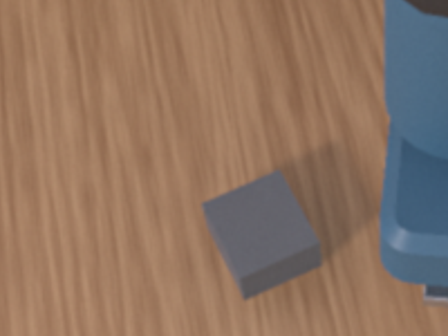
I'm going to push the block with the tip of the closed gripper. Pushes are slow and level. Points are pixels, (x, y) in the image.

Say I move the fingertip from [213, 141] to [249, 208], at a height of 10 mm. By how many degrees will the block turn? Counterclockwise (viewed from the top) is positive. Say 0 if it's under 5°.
0
